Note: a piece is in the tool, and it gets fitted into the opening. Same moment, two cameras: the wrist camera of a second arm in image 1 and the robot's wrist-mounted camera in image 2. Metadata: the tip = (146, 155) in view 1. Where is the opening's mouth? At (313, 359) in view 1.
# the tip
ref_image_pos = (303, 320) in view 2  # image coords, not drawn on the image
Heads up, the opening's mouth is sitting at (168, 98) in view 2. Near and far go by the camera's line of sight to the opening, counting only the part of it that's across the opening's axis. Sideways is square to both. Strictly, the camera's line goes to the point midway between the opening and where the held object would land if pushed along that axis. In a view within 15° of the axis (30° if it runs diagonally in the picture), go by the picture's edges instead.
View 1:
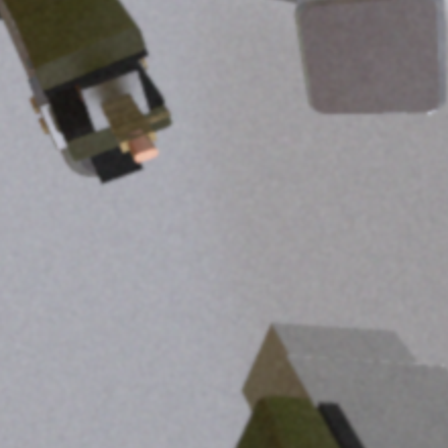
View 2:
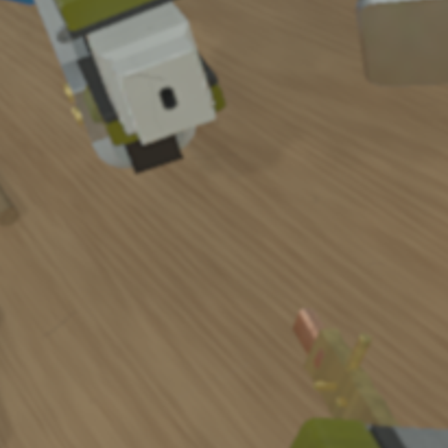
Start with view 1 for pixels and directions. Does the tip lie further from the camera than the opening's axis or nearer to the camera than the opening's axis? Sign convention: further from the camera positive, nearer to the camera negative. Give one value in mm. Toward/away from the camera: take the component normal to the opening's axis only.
-6.6

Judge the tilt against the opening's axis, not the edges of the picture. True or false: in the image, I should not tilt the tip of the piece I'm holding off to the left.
False

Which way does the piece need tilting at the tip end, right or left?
Left

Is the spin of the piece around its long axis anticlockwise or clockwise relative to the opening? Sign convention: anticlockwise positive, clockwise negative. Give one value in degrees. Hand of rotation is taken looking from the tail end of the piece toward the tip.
-27

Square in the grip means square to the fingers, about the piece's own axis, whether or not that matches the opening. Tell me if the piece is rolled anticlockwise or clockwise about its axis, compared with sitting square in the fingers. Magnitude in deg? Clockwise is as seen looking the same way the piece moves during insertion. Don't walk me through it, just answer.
2° anticlockwise
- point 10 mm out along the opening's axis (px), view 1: (281, 305)
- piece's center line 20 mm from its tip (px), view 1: (117, 104)
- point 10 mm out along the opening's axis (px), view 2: (185, 126)
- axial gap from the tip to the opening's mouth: 47.5 mm
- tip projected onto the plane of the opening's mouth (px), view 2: (189, 137)
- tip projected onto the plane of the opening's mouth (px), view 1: (244, 348)
